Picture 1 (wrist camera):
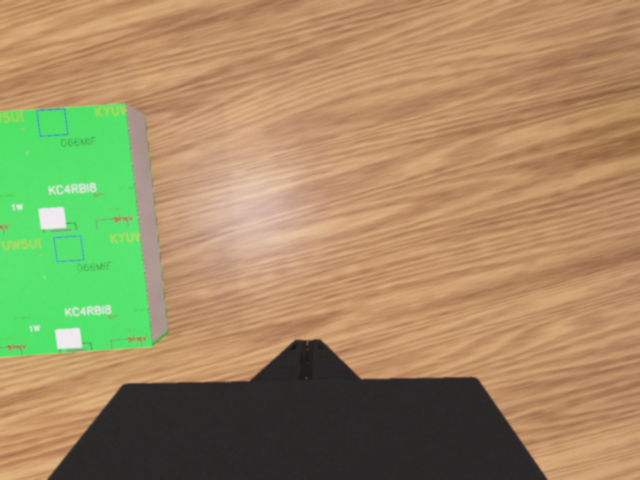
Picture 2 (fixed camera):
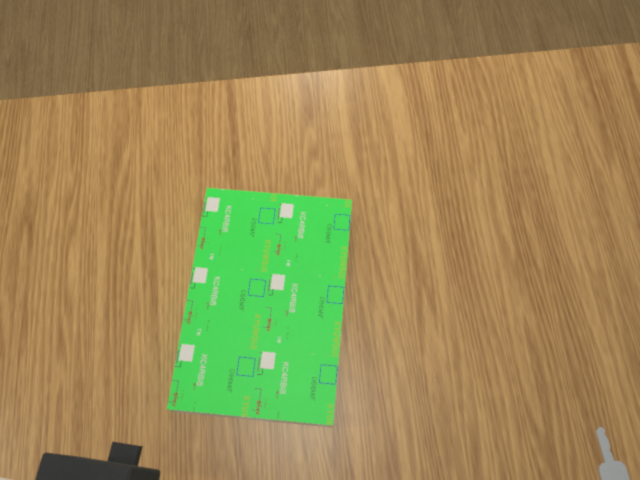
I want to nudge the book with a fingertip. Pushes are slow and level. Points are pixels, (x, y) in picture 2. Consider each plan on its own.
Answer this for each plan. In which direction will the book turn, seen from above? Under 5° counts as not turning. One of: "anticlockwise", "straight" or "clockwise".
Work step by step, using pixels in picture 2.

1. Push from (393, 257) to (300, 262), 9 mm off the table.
Center of mass: (266, 301)
Looking along the push, its line passes 36 mm right of the center of mass.
Pushing on the right turns it counterclockwise.
Answer: anticlockwise

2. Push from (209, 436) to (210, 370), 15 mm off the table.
Center of mass: (266, 301)
Looking along the push, its line passes 49 mm left of the center of mass.
Pushing on the left turns it clockwise.
Answer: clockwise

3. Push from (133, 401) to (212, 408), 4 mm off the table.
Center of mass: (266, 301)
Looking along the push, its line passes 97 mm right of the center of mass.
Pushing on the right turns it counterclockwise.
Answer: anticlockwise

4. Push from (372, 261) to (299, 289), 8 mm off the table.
Center of mass: (266, 301)
The line of the push goes through the center of mass.
That leaves almost no lever to turn it.
Answer: straight

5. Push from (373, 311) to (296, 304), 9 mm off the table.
Center of mass: (266, 301)
The line of the push goes through the center of mass.
That leaves almost no lever to turn it.
Answer: straight

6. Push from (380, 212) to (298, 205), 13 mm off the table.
Center of mass: (266, 301)
Looking along the push, its line passes 96 mm right of the center of mass.
Pushing on the right turns it counterclockwise.
Answer: anticlockwise
